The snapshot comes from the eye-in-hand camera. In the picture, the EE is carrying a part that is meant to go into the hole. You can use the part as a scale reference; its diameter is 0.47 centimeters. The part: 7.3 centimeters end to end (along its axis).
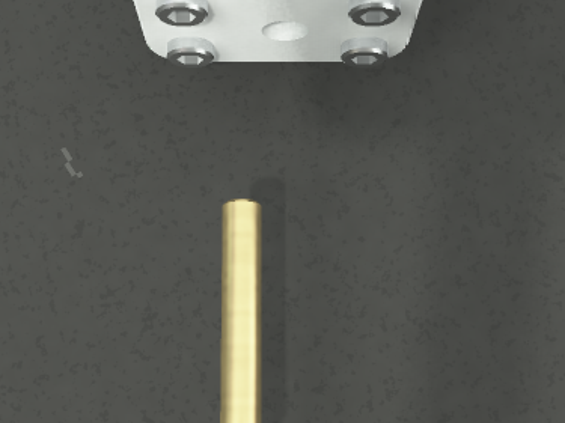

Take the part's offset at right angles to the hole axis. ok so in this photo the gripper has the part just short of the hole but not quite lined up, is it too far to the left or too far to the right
too far to the left
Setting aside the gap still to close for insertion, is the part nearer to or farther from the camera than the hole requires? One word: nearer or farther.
farther
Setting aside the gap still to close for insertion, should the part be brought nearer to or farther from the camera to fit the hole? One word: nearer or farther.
nearer
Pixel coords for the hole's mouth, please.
(285, 31)
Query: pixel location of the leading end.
(242, 202)
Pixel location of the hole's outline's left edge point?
(261, 30)
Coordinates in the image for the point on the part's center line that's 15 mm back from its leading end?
(241, 325)
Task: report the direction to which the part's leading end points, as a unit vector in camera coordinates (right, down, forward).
[0.00, -0.98, 0.19]
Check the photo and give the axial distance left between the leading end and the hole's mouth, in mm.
20.5
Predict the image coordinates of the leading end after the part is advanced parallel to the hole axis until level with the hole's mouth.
(242, 41)
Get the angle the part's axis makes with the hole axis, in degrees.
2
